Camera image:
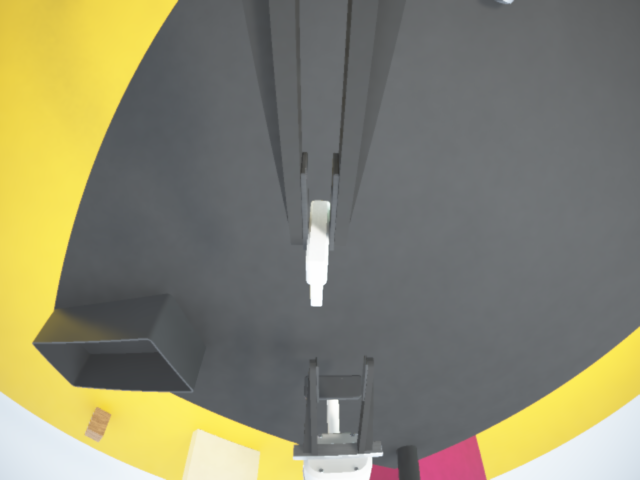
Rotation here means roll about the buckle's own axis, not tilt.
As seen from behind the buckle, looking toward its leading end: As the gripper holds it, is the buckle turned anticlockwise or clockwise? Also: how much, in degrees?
clockwise, 2°
